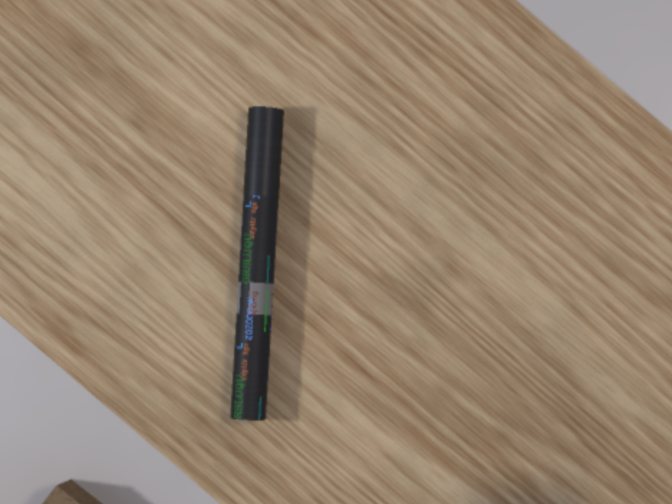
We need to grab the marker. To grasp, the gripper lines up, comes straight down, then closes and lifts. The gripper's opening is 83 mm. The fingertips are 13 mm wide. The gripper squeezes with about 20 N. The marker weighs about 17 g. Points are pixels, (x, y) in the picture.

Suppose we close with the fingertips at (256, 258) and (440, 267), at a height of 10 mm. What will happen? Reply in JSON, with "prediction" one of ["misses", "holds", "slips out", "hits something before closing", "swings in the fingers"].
{"prediction": "hits something before closing"}
